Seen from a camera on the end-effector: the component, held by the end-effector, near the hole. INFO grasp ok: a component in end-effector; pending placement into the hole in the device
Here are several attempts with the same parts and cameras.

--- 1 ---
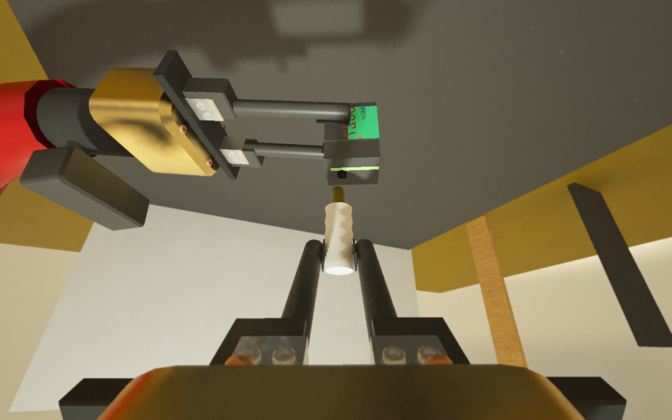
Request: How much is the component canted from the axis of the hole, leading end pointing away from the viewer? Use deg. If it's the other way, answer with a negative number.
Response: 0.7
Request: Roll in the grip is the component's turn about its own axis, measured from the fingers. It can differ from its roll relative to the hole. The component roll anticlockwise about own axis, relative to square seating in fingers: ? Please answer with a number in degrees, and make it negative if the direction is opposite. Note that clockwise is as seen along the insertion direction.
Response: 15.3
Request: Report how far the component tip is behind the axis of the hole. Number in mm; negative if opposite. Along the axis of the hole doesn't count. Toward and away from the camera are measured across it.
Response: 1
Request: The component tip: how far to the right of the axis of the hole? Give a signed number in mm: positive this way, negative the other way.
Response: -2
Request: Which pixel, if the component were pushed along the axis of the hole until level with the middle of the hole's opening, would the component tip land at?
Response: [338, 175]

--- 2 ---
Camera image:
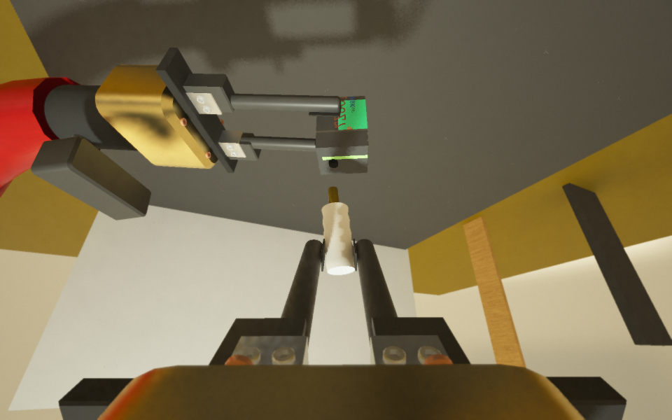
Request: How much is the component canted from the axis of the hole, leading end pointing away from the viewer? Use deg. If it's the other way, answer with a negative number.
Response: 0.6
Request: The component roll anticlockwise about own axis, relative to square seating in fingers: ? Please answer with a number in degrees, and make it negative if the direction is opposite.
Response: 4.9
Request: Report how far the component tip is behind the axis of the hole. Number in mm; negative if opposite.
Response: -5
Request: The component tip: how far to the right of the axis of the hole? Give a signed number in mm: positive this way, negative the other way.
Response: 0
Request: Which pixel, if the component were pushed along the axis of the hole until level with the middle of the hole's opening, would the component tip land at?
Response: [333, 159]

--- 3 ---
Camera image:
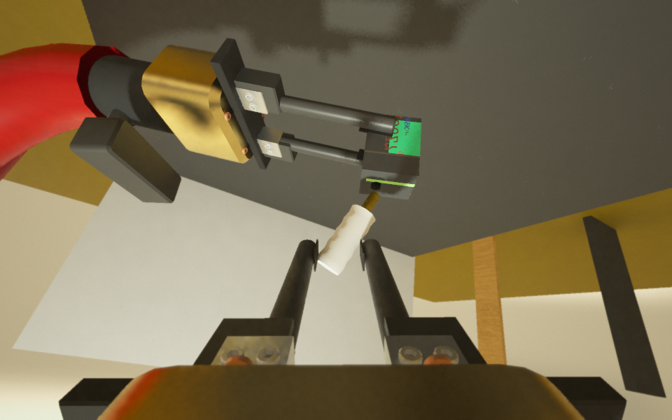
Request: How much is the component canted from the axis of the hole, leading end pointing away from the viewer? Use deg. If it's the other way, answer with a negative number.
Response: -3.9
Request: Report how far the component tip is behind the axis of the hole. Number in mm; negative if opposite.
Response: -8
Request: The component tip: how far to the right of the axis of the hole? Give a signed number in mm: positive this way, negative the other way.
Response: 0
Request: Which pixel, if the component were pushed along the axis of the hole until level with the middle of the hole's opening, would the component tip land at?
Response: [377, 179]

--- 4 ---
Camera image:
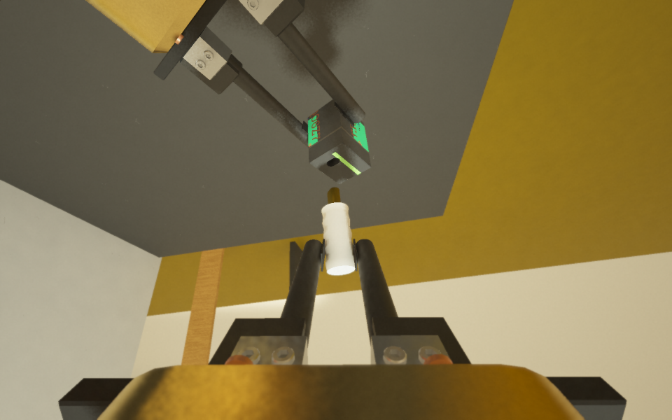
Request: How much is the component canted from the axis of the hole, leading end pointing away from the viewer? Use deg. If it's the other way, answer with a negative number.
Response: -1.2
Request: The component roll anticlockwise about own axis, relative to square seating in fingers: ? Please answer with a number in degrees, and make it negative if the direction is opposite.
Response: -26.3
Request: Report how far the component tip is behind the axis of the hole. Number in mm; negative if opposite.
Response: -2
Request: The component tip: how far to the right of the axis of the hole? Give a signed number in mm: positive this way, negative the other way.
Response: -2
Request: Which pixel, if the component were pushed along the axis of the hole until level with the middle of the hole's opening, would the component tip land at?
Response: [330, 160]

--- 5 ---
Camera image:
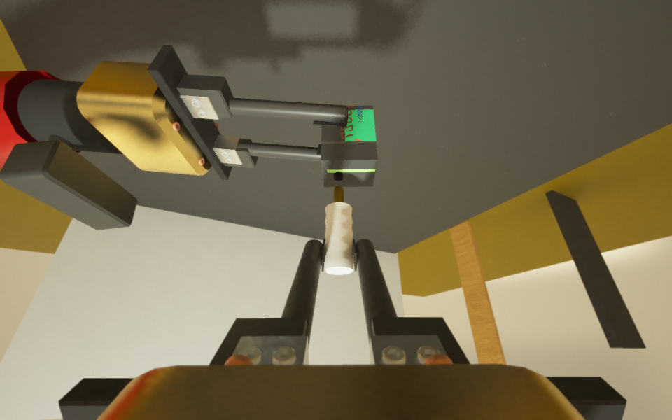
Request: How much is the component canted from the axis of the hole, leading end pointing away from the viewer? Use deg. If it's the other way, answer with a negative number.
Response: 0.0
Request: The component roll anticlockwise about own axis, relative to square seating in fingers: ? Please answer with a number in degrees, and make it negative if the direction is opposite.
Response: 0.0
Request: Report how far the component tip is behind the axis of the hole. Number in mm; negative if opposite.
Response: 0
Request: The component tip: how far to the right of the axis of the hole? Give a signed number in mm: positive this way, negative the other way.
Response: 0
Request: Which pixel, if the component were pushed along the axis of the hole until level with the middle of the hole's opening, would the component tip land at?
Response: [338, 176]

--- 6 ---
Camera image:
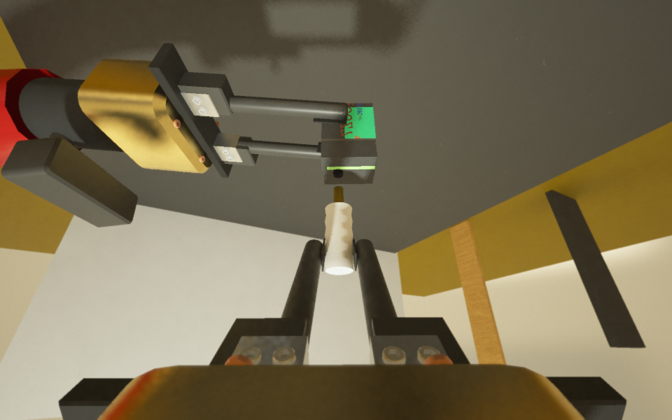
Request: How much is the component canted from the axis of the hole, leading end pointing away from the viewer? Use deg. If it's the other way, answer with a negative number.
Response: 0.0
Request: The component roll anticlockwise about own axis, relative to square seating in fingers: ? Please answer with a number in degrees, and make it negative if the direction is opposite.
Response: 0.0
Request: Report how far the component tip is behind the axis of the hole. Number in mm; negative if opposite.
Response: 0
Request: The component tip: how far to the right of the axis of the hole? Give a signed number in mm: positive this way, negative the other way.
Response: 0
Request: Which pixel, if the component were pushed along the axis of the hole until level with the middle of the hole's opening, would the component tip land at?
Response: [338, 173]

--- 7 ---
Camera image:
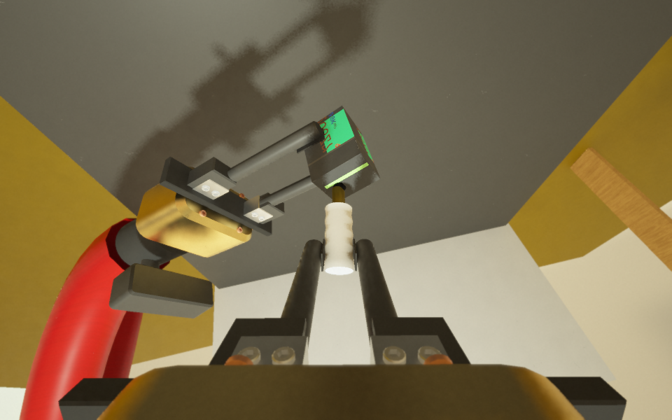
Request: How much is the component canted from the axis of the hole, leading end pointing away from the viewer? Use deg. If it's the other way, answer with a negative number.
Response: -5.1
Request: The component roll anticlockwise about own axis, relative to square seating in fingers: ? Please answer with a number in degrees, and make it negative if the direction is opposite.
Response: 26.1
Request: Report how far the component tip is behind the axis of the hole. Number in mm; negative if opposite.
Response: 1
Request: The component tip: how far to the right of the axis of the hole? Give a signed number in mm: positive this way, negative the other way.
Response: -1
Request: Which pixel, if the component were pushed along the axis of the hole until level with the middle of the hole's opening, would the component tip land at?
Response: [338, 188]

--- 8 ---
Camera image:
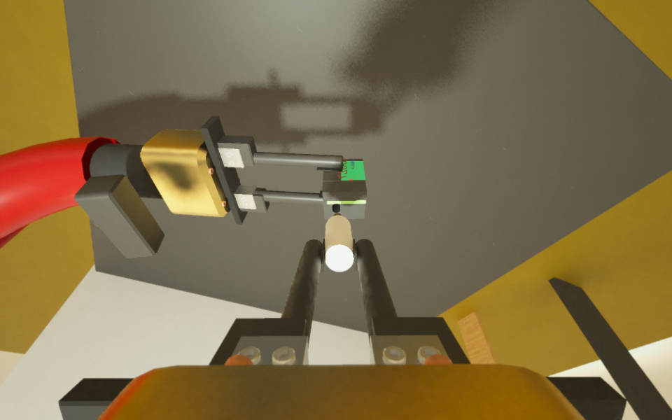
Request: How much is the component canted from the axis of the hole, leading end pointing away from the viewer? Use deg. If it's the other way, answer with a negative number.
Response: 21.9
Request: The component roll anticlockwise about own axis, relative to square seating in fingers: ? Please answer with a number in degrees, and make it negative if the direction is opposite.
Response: 6.0
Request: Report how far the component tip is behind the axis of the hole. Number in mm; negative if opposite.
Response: -13
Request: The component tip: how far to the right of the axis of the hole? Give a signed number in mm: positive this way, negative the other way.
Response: 1
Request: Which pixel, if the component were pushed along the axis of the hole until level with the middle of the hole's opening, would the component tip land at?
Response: [337, 194]
